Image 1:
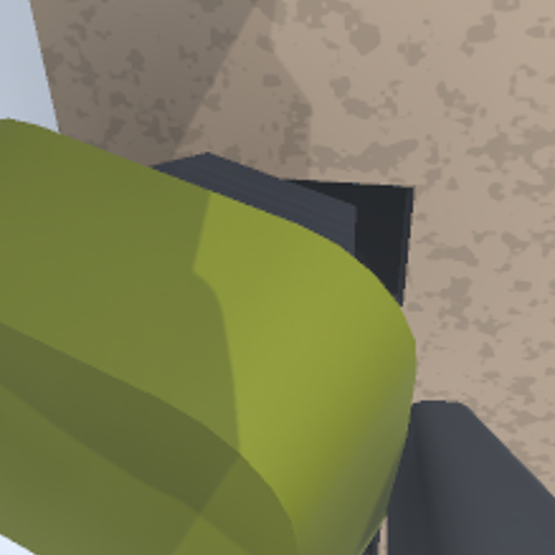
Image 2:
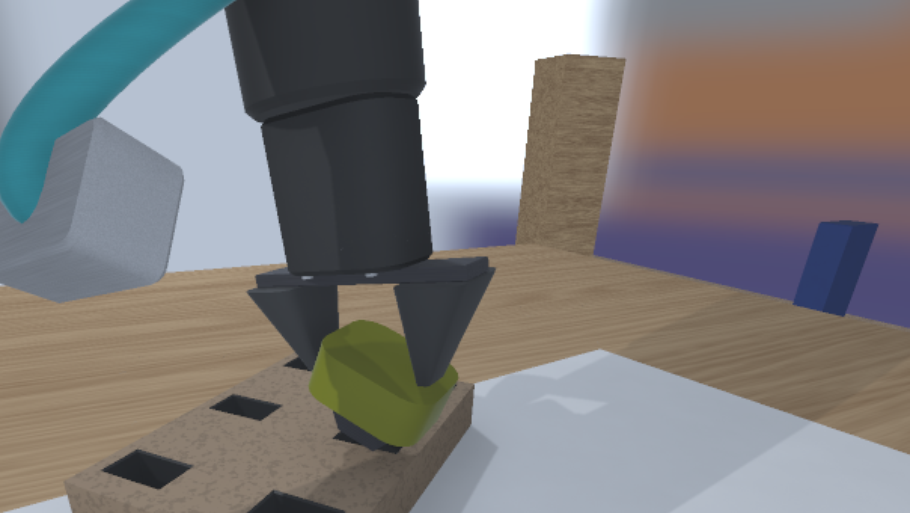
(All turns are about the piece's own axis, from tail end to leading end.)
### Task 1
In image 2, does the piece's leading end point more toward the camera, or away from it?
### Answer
away

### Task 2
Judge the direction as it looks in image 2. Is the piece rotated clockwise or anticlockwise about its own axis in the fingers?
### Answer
anticlockwise

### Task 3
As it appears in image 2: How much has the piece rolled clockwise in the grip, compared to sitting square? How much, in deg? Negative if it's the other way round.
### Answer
-8
